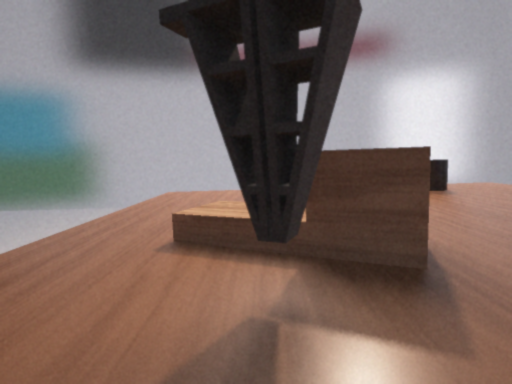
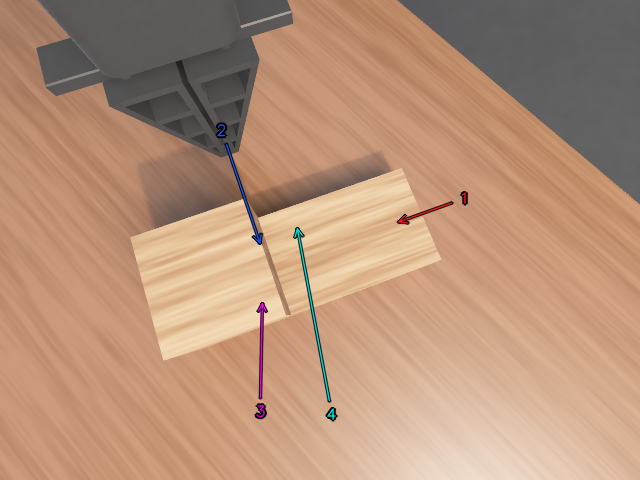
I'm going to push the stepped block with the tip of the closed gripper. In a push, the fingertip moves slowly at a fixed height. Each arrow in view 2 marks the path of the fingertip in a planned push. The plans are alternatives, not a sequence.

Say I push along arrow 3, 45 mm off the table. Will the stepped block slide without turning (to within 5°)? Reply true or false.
true

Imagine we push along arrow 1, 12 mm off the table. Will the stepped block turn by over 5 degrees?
No.

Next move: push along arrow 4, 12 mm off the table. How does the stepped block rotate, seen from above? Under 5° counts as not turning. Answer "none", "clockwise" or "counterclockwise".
counterclockwise
